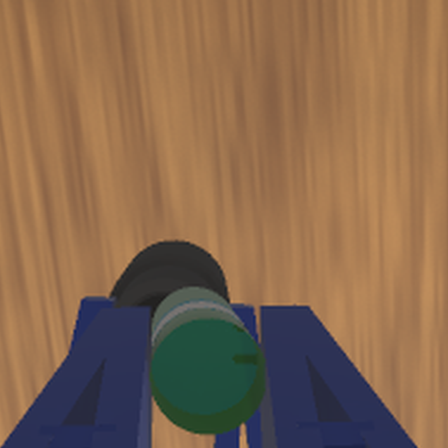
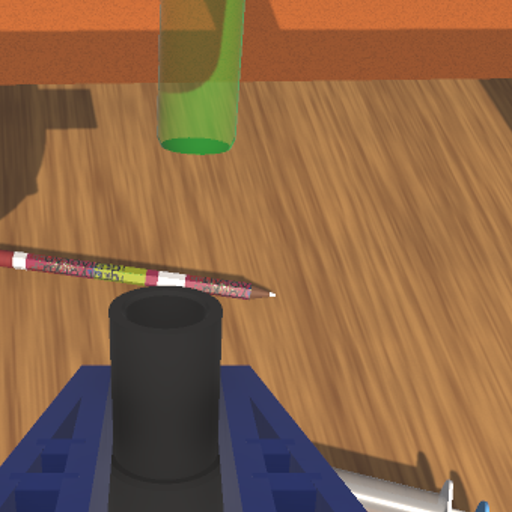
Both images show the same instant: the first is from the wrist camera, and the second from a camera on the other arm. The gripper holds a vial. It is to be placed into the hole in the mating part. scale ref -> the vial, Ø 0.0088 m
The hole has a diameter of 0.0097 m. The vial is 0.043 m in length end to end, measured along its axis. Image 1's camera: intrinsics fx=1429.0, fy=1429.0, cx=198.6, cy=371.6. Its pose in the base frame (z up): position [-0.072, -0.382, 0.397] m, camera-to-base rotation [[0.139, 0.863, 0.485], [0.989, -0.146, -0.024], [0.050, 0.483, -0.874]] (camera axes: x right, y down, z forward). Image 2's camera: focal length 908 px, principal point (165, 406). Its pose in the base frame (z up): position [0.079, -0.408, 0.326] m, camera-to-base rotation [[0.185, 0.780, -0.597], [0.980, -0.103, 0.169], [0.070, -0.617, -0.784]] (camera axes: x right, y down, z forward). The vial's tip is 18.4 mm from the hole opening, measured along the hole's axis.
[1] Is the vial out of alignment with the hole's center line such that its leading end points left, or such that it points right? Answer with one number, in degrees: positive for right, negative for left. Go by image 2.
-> -1.7
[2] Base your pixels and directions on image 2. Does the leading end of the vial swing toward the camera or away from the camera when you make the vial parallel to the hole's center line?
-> Away
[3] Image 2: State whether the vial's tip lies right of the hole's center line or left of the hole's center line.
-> Right
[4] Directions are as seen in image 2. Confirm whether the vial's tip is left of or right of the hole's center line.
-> Right
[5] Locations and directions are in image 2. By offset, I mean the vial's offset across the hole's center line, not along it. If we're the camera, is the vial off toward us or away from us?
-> away from us
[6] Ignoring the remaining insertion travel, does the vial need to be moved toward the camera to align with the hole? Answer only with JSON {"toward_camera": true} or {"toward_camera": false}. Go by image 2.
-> {"toward_camera": true}
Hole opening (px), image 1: (164, 336)
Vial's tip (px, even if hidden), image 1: (193, 328)
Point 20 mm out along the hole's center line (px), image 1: (159, 359)
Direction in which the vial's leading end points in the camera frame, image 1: [-0.03, -0.11, 0.99]
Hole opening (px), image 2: (165, 308)
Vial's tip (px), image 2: (195, 145)
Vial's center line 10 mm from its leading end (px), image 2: (200, 50)
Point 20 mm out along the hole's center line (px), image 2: (165, 139)
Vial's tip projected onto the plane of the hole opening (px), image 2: (193, 297)
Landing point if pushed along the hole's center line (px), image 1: (194, 310)
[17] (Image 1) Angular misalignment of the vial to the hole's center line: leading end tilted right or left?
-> Left
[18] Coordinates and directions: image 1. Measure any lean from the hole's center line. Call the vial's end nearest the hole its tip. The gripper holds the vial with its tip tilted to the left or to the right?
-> The tip is tilted to the left.
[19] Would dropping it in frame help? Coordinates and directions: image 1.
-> Yes
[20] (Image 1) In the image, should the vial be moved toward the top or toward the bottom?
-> Bottom
